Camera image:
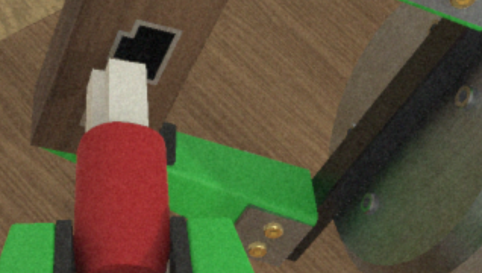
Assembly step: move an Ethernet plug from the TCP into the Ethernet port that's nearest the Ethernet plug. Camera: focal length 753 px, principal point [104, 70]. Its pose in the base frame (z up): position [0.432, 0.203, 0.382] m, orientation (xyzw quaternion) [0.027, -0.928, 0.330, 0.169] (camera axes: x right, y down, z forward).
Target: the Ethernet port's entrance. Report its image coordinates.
[146, 53]
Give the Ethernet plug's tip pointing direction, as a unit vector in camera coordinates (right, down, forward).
[0.00, -0.73, 0.68]
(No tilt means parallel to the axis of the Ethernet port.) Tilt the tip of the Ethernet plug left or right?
Left
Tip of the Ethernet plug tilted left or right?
Right
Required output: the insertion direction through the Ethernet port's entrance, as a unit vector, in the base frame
[-0.10, -0.98, -0.15]
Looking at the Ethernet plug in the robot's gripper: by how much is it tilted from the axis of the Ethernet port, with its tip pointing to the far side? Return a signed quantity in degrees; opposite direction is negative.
-5
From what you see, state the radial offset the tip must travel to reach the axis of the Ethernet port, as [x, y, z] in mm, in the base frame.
[-5.0, 0.2, 1.8]
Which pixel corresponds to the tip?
[119, 82]
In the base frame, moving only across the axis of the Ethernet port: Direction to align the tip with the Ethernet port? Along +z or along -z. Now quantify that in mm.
+z, 1.8 mm
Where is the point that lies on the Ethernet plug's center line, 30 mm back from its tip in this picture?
[121, 227]
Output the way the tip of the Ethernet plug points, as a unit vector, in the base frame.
[-0.09, -0.99, -0.05]
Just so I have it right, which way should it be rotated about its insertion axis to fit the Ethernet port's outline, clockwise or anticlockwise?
Clockwise
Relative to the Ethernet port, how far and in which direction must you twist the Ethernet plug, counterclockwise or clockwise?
Twist it 5° clockwise.
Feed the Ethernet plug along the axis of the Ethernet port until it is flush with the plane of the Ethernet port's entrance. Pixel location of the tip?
[118, 54]
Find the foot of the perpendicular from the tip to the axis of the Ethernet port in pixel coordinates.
[149, 81]
